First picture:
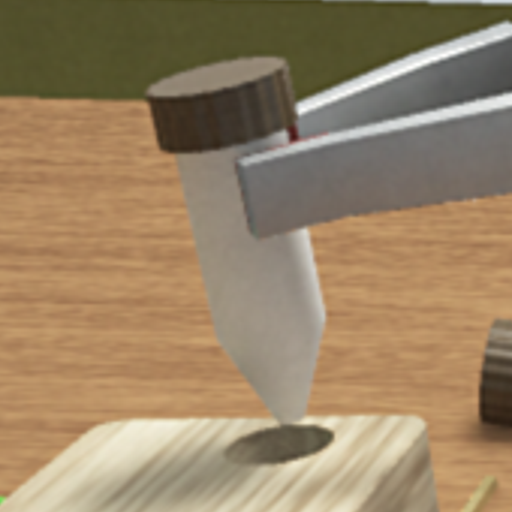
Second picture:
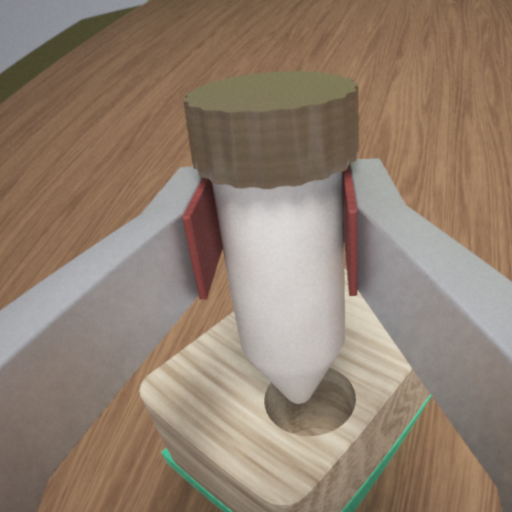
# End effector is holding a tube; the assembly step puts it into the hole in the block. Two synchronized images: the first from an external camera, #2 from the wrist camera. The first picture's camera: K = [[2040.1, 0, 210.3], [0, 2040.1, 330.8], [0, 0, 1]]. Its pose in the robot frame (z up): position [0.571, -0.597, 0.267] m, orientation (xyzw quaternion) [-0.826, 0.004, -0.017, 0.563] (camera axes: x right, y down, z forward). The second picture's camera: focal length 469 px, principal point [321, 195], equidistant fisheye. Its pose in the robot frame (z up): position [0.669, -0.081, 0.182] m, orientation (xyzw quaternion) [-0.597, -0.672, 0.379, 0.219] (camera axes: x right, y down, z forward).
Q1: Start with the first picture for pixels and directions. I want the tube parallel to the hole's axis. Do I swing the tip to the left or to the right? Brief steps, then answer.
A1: Tip at [291, 419]
50 mm back along its center line: [250, 234]
If it were straight, that would be at [259, 232]
The difference has a component of 8.7 px to the left
At about 4.02 px/mm, that's 8.7 / 4.02 = 2.2 mm
Its rear end leans asin(2.2 / 50) = 3° that way, so its tip points to the right
Answer: left

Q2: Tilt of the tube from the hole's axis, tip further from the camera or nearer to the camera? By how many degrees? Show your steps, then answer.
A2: If it were straight, the tube would be seen about 71° from end-on
It's seen about 70° from end-on
Its rear end leans 71 - 70 = 1° nearer to the camera, so its tip points further from the camera
Answer: further, 1°

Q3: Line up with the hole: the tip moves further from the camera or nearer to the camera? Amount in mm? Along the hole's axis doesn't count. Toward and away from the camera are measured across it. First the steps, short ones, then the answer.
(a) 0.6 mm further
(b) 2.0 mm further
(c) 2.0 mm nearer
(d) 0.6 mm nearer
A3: The first picture: tip at [291, 419], hole at [279, 444]
The second picture: tip at [299, 394], hole at [309, 398]
Let g be the gap along the axis, d the offset away from the first picture's camera, and s the offset to the right in the first picture
s ≈ 4.2 mm
In the first picture it looks 5.8 mm out along the axis: 0.94 g + 0.34 d = 5.8
In the second picture it looks -3.1 mm across the axis (right is positive): 0.96 d - 0.29 s = -3.1
Solving: g = 6.9 mm, d = -2.0 mm
Answer: b
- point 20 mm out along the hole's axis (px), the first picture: [266, 371]
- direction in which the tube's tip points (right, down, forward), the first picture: [0.21, 0.93, 0.30]
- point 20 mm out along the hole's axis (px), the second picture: [306, 357]
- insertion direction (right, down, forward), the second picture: [0.03, 0.88, 0.48]
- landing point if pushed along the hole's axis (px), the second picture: [300, 407]
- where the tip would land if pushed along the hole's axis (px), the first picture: [295, 444]

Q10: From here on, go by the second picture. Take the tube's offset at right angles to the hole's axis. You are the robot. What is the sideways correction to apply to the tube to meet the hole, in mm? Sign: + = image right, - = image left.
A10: +3.2 mm

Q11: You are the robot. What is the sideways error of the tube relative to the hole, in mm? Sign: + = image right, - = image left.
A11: -3.2 mm
